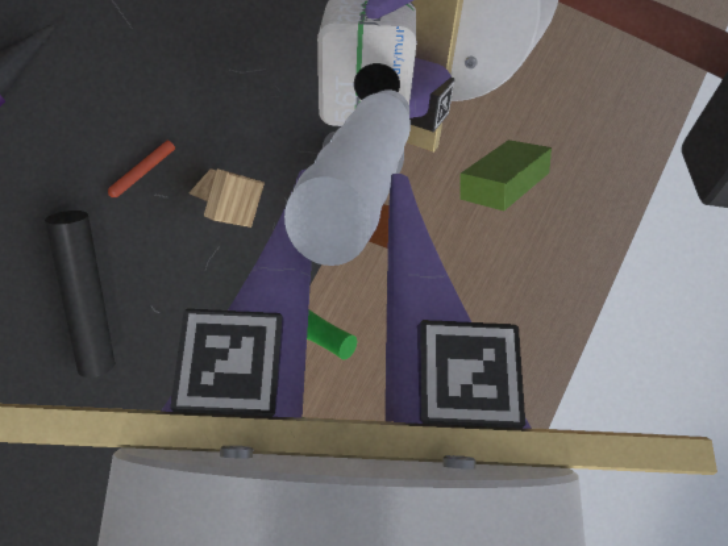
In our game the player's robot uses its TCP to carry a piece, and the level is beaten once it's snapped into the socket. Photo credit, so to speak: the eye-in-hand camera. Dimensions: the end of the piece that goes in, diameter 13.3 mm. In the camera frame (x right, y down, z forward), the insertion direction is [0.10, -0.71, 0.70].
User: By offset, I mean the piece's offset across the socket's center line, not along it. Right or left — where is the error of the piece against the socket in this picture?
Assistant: Right
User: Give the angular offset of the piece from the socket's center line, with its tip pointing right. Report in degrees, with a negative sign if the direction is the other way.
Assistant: 7
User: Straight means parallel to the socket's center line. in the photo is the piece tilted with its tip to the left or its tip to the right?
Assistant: right
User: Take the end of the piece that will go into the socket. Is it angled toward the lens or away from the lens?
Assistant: Away from the lens
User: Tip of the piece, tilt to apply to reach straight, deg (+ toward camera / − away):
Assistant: 18°
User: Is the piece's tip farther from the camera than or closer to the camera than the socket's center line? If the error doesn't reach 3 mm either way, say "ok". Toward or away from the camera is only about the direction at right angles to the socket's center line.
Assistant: ok
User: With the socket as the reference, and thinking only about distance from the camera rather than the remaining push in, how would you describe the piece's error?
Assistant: Further from the camera than the target
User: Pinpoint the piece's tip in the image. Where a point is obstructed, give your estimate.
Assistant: (388, 111)
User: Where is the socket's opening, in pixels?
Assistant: (376, 84)
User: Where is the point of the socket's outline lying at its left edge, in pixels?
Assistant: (353, 83)
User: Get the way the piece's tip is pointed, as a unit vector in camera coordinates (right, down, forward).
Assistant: [0.22, -0.44, 0.87]
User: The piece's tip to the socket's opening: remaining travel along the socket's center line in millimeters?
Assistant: 13.0 mm
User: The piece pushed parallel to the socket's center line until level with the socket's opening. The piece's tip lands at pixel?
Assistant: (389, 89)
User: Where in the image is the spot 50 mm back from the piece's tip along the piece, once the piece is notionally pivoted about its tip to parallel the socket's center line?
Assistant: (382, 224)
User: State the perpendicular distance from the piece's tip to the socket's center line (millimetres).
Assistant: 4.5 mm
